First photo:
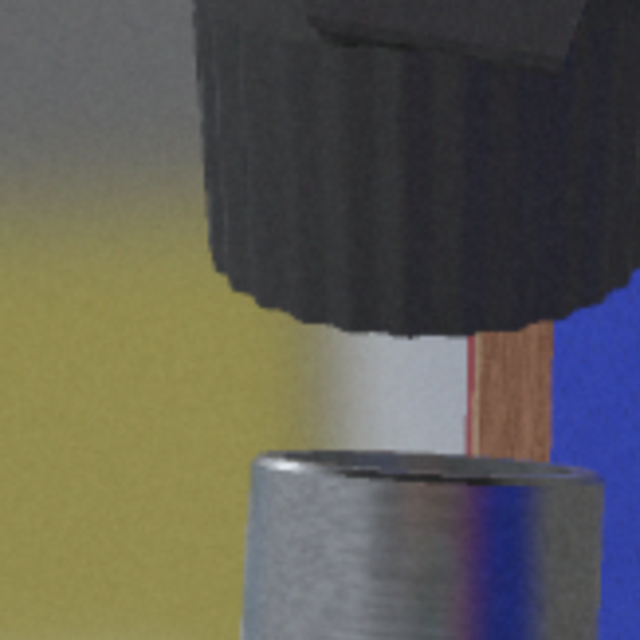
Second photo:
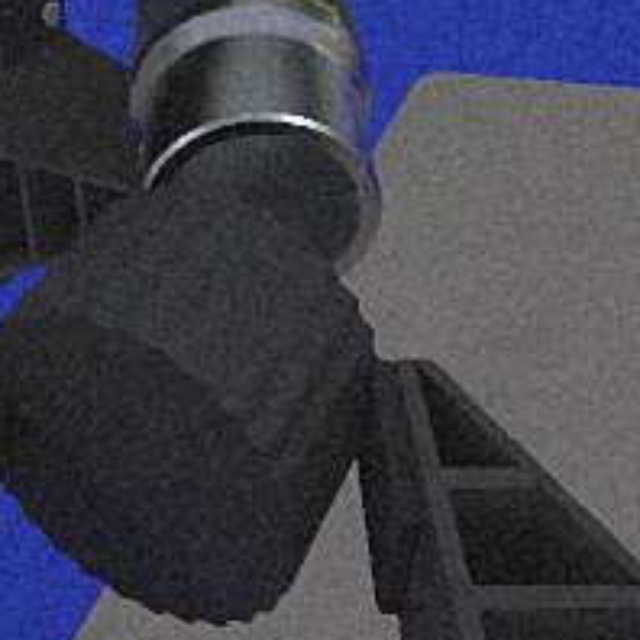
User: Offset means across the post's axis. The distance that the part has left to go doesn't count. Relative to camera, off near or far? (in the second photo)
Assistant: Near

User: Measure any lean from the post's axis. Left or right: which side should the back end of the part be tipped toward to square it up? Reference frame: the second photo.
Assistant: Right

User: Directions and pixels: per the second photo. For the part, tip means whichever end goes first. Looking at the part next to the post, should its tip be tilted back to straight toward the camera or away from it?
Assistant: Its tip should be tilted back toward the camera.

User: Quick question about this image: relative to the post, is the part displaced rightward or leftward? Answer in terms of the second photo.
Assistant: It's displaced leftward.

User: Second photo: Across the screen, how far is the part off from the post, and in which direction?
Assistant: 4.9 mm to the left

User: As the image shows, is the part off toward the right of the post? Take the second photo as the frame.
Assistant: No
